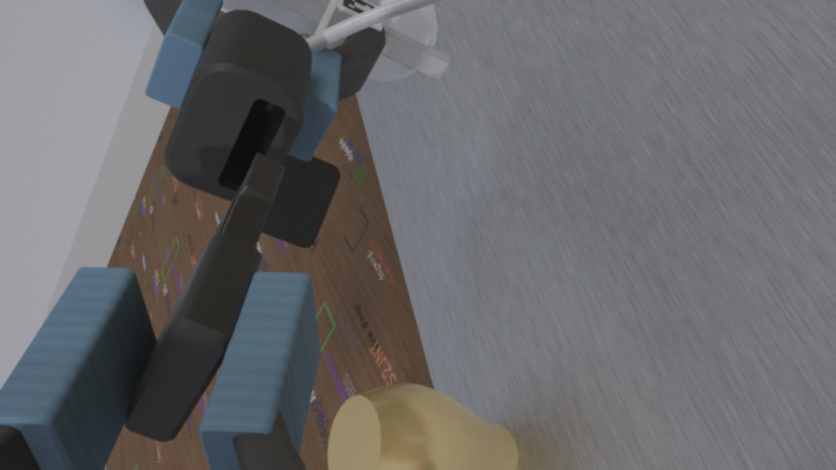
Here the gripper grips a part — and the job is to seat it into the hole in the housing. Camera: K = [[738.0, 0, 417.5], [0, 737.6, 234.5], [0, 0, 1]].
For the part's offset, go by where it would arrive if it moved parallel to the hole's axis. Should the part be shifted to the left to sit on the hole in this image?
Yes

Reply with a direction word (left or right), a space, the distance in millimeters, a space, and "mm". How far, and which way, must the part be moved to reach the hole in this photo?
left 2.2 mm

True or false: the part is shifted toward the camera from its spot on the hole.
True

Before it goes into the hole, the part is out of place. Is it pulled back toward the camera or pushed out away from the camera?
Pulled back

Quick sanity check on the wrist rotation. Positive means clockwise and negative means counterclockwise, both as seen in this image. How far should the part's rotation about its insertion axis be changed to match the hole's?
-1.7°

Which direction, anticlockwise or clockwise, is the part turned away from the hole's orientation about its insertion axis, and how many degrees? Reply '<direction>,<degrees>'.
clockwise,1.7

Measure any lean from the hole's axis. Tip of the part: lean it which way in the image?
Left

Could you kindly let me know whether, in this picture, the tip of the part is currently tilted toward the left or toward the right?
The tip is tilted toward the right.

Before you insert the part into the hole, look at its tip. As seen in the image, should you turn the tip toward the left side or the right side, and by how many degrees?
The left side, 6.0 degrees

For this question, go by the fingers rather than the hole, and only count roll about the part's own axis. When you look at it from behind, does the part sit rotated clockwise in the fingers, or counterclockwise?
clockwise

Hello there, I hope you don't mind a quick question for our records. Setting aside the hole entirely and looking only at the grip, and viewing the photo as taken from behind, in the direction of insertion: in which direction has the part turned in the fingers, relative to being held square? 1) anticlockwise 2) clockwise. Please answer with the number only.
2

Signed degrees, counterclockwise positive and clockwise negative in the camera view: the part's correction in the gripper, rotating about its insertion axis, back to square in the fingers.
30.8°
